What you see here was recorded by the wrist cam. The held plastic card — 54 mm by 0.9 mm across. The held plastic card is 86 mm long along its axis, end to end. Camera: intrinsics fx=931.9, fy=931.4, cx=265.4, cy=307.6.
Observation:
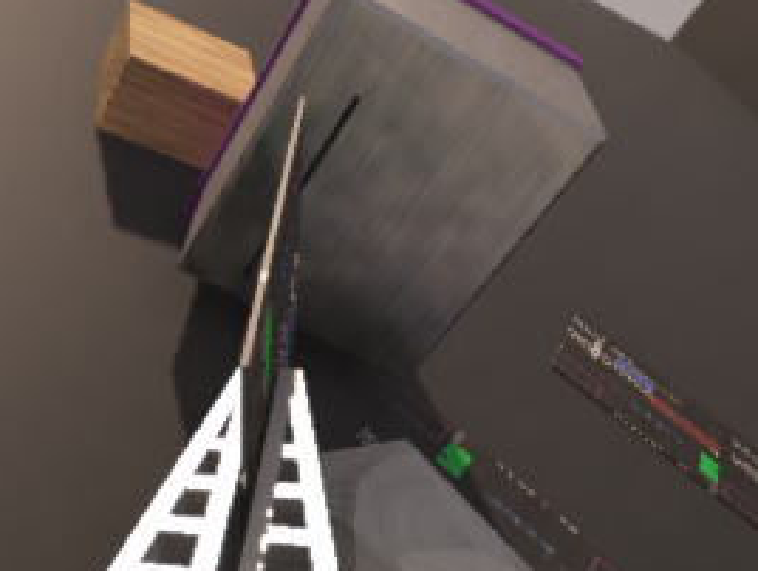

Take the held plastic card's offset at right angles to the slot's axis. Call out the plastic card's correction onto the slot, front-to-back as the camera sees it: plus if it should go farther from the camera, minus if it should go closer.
+4.9 mm

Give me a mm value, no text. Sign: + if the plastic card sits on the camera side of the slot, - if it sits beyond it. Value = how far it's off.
4.9

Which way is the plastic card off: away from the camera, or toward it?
toward

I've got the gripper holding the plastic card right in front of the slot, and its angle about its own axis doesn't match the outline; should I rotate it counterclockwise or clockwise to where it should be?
Rotate it 27° clockwise.

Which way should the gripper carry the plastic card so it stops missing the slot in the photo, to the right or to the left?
It should carry it to the left.
